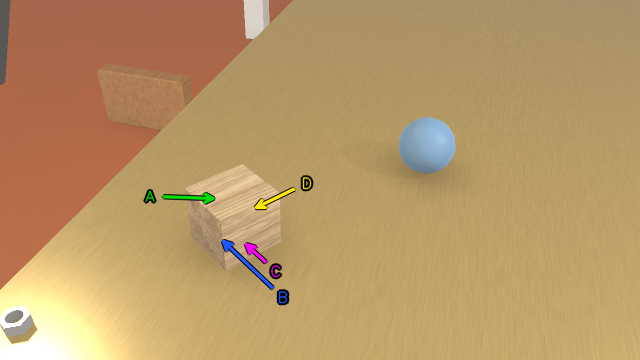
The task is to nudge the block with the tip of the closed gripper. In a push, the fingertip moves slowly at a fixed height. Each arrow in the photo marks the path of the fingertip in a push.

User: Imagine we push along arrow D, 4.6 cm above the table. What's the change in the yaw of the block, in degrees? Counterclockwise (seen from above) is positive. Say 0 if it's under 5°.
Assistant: -28
